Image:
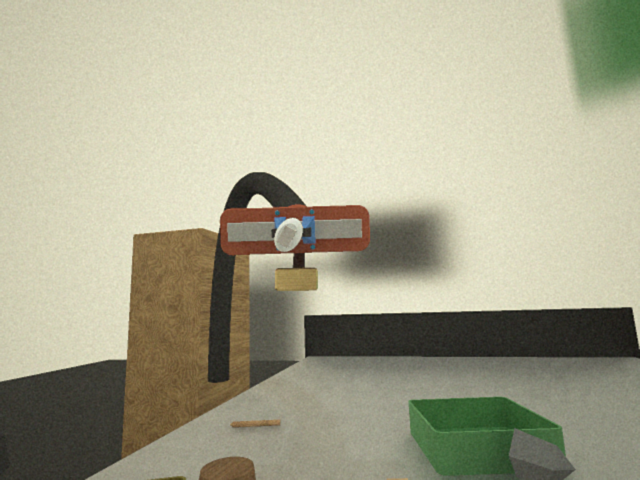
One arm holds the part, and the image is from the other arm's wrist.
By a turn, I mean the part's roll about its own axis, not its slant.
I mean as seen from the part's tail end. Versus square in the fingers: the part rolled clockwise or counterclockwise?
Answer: counterclockwise

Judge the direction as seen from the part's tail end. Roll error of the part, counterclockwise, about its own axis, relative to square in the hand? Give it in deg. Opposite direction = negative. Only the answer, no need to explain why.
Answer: 30

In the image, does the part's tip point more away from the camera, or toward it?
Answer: toward
